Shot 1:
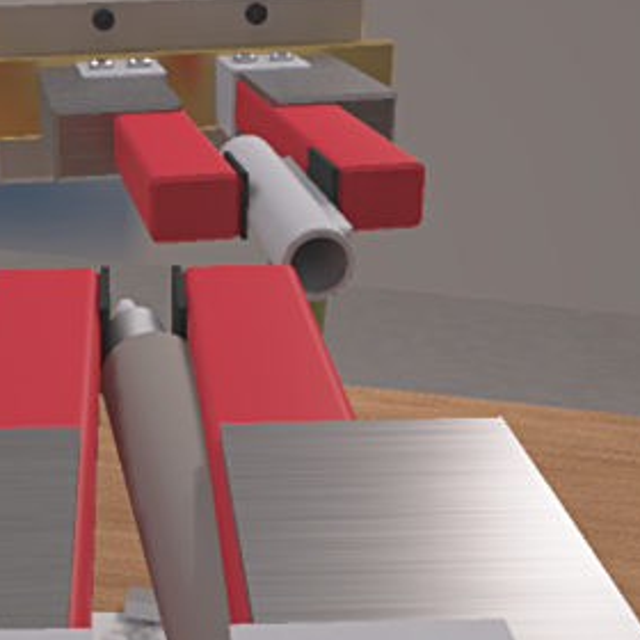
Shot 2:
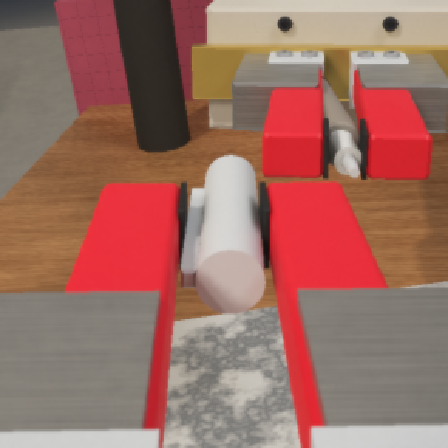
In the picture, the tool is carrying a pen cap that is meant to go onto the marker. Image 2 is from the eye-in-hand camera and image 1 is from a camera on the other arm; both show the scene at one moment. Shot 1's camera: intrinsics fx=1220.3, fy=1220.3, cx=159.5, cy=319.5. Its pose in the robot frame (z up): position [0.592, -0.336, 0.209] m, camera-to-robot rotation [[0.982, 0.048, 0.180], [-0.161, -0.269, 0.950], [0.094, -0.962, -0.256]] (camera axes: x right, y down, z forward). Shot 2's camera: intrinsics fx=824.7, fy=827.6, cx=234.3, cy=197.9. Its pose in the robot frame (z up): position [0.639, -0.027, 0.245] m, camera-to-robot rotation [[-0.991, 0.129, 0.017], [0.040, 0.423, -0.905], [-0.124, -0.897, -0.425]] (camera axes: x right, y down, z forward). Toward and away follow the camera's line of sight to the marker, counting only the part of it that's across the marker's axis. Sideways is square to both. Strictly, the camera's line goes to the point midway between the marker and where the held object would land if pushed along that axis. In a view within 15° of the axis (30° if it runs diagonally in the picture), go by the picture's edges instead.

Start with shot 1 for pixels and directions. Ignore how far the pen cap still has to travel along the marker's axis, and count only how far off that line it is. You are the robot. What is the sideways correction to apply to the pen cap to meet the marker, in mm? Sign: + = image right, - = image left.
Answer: -24.1 mm
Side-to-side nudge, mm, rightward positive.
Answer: -24.1 mm
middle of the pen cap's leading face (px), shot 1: (318, 265)
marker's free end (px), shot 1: (125, 307)
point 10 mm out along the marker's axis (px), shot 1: (116, 281)
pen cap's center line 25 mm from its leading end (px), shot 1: (278, 209)
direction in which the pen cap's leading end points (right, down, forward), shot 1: [0.13, 0.38, -0.92]
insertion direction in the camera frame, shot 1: [0.15, 0.36, -0.92]
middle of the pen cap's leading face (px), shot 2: (230, 179)
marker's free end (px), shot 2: (354, 173)
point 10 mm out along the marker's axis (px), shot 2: (362, 188)
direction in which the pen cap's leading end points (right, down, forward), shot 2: [0.00, -0.32, 0.95]
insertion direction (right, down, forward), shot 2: [-0.03, -0.34, 0.94]
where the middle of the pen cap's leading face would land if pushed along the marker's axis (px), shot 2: (229, 168)
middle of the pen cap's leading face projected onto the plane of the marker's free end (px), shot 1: (334, 283)
